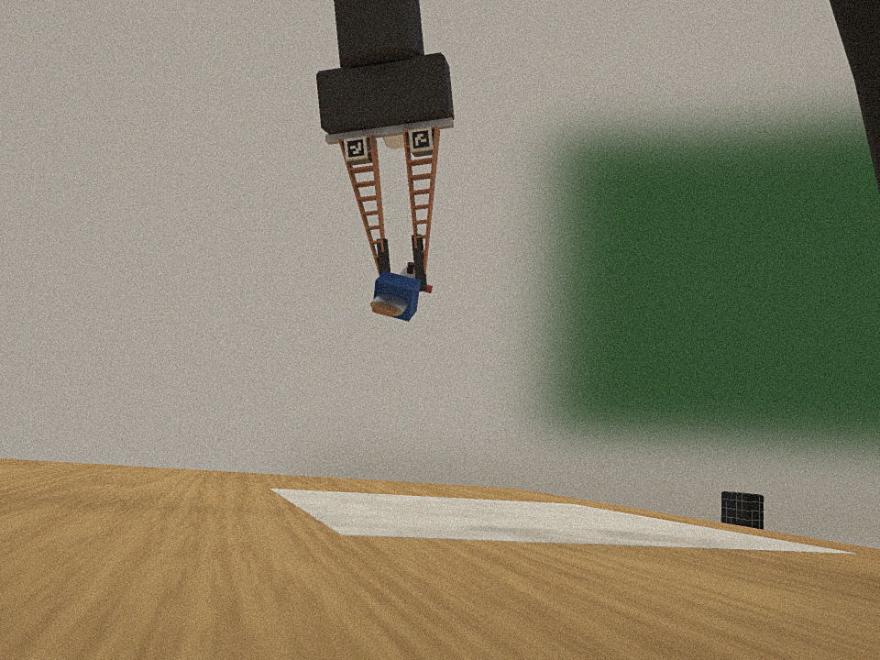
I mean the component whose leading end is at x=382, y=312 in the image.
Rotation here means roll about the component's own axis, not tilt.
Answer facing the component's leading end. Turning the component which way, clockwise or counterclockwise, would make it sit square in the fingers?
Counterclockwise
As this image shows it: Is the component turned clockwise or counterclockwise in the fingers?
Clockwise
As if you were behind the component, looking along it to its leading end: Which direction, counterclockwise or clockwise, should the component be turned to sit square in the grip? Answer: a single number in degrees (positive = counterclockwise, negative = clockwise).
-17
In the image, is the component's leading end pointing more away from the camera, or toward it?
Toward
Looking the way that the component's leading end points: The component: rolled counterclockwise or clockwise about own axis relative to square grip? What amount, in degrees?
Counterclockwise, 17 degrees
